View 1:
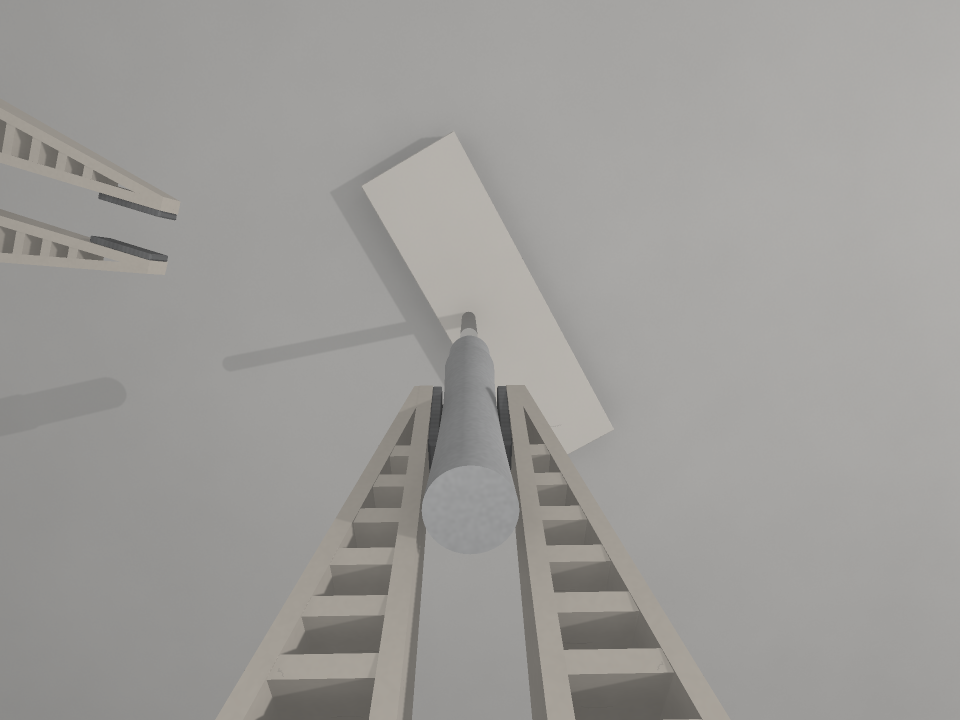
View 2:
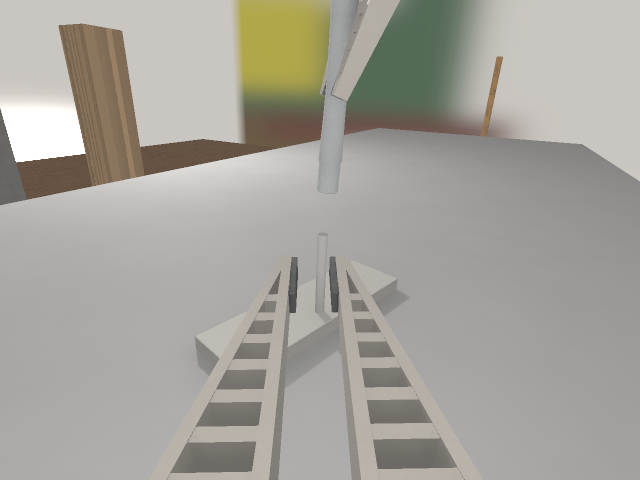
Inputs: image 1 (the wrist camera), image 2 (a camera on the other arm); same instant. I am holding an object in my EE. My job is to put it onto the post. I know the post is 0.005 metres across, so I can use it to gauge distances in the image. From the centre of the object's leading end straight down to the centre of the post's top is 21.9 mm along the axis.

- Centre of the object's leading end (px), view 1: (469, 355)
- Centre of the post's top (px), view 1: (468, 336)
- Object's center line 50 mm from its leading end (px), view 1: (470, 424)
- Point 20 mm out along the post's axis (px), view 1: (469, 348)
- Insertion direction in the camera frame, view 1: [-0.02, -0.19, 0.98]
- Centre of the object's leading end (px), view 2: (327, 191)
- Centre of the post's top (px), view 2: (322, 234)
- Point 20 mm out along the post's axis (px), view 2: (324, 195)
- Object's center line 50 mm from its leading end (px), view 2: (337, 77)
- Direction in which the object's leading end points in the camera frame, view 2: [-0.08, 0.93, 0.37]
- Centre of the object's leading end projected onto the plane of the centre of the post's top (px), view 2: (325, 233)
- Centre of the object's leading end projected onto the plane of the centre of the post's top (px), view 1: (469, 341)

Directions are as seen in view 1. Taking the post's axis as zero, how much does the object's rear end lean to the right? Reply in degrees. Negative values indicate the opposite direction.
0

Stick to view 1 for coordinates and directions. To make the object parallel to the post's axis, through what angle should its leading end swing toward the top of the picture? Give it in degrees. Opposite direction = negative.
-3

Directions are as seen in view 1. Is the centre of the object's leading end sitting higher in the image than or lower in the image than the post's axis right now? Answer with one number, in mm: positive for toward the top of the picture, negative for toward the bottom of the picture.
-1
